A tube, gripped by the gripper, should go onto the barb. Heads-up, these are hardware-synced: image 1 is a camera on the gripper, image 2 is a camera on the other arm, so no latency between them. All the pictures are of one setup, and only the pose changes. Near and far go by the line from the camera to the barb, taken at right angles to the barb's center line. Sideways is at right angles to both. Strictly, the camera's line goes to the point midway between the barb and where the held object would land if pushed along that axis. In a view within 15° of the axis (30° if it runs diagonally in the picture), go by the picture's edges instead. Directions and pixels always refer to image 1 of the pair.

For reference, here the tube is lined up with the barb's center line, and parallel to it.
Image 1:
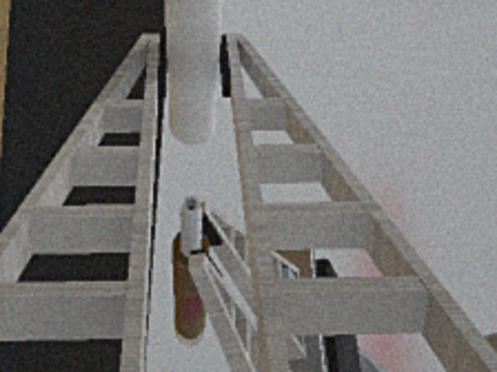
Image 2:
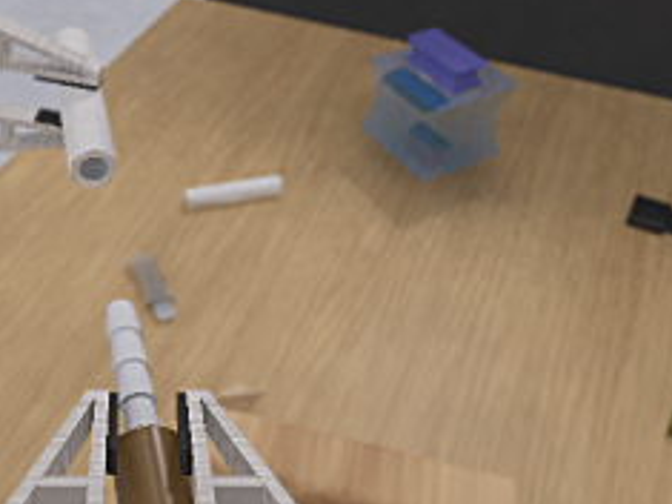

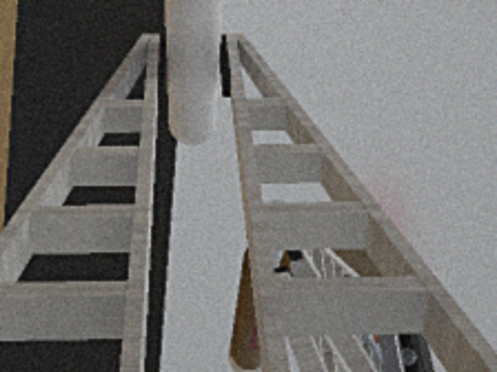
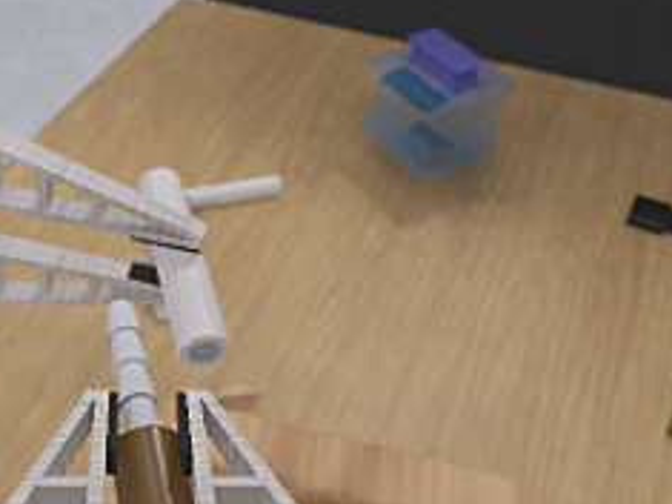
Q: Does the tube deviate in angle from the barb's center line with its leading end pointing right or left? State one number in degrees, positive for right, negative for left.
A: 0
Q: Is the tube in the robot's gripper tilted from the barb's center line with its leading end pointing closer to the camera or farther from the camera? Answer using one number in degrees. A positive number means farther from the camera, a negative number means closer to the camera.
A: 0
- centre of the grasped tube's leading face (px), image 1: (192, 123)
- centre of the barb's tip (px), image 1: (277, 210)
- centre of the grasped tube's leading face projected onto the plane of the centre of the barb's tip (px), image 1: (192, 130)
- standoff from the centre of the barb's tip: 0.0027 m

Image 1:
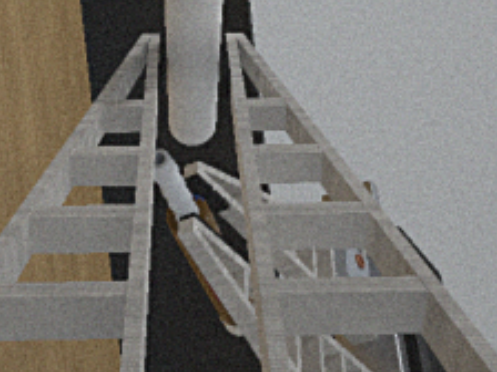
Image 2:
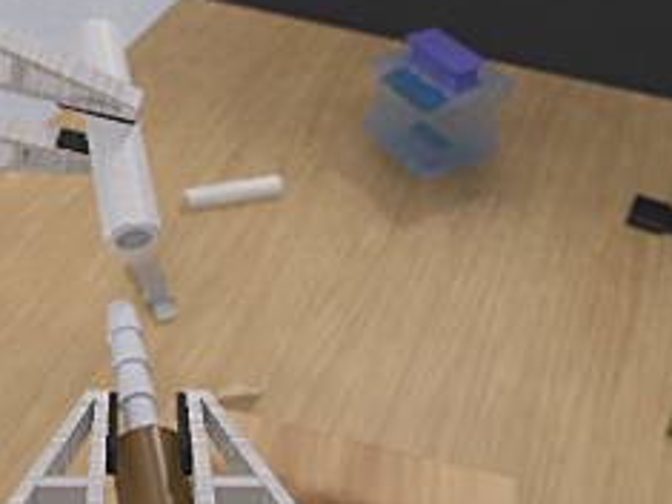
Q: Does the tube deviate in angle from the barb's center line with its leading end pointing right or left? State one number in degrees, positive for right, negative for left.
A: -12
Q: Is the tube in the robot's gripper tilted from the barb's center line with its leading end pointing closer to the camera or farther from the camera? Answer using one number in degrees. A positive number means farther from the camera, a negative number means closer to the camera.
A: 7
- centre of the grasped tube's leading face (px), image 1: (192, 123)
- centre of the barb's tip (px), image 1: (158, 158)
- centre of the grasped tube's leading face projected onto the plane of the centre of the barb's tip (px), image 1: (199, 140)
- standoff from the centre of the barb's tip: 0.0074 m

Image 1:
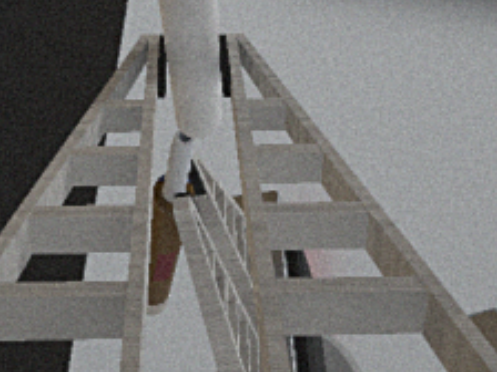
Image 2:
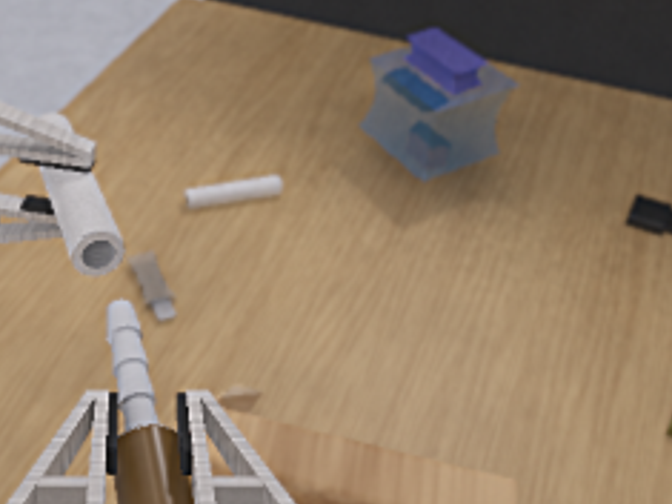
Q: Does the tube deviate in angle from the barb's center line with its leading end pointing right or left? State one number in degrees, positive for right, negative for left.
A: 8
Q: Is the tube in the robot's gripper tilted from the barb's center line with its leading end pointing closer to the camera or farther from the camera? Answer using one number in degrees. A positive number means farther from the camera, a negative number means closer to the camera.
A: 8
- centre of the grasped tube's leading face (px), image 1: (198, 116)
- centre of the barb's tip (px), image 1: (184, 136)
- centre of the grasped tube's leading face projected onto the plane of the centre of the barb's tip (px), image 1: (191, 145)
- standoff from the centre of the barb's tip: 0.0126 m
